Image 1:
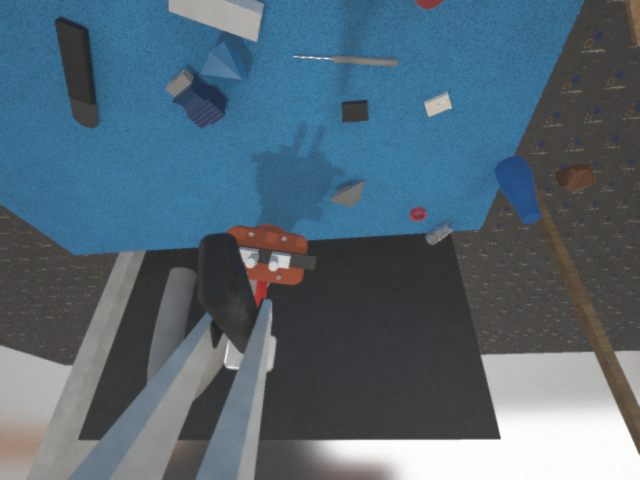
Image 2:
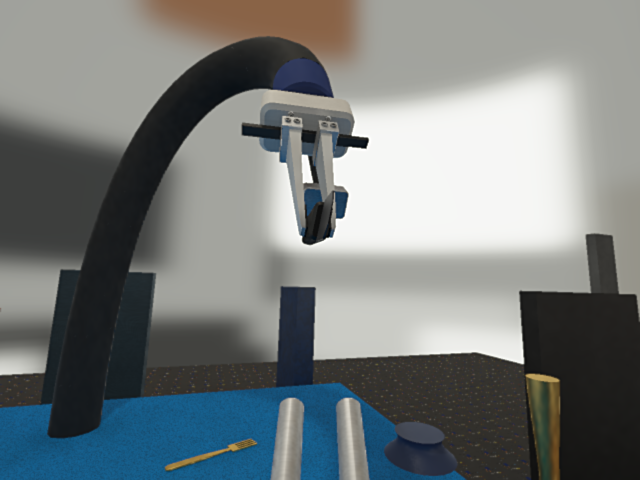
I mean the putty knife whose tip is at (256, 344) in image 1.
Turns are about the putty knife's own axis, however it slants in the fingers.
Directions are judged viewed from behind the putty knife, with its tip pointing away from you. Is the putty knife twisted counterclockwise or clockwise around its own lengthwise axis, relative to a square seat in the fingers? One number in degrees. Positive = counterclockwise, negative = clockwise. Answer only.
9.1
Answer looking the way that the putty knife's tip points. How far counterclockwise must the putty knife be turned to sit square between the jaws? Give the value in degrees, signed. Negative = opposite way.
-9.1
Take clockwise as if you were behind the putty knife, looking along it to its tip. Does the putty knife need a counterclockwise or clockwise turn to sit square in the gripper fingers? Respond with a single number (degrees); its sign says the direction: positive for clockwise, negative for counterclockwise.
9.1
